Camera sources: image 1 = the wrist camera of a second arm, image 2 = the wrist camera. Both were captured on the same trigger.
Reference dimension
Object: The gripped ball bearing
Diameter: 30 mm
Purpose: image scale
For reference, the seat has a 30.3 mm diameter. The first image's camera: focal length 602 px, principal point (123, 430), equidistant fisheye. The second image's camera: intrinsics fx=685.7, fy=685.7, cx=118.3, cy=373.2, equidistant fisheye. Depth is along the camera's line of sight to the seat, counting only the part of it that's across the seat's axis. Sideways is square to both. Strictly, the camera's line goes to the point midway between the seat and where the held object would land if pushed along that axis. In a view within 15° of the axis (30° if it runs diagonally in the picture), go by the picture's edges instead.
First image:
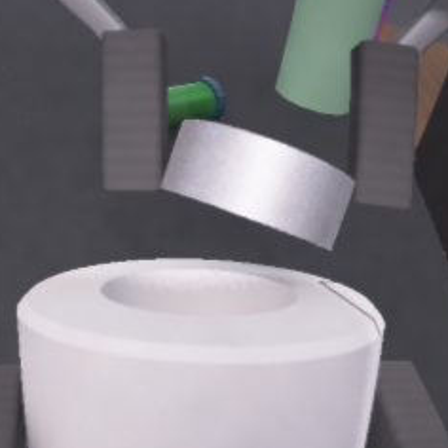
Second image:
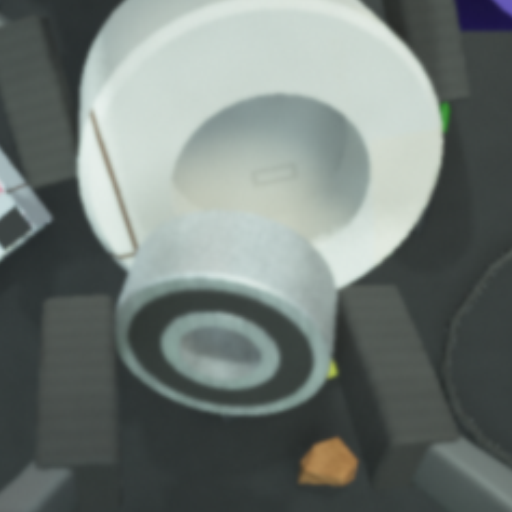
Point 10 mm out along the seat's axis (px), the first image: (200, 224)
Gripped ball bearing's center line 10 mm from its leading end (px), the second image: (222, 342)
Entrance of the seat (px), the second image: (273, 185)
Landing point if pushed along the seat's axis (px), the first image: (243, 276)
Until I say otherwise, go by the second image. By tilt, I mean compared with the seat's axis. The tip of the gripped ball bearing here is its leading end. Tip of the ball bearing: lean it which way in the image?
Left
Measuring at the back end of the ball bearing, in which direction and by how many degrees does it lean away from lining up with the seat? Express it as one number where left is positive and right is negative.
+18°
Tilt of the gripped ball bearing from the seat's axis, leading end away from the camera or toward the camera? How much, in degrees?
Toward, 1°
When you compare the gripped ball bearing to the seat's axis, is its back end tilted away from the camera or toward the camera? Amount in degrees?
Away, 1°
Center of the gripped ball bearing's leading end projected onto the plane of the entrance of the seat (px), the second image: (223, 246)
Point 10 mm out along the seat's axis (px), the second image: (288, 225)
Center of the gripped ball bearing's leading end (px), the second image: (233, 289)
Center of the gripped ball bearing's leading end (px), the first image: (245, 217)
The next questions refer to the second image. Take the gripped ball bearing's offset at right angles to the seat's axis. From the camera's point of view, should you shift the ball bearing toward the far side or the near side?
The near side
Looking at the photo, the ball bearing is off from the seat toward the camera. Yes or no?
No
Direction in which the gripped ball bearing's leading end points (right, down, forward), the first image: [-0.30, 0.87, 0.38]
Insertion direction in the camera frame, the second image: [-0.03, -0.75, 0.66]
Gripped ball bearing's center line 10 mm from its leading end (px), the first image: (265, 162)
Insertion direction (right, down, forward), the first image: [0.01, 0.89, 0.45]
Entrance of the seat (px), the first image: (198, 289)
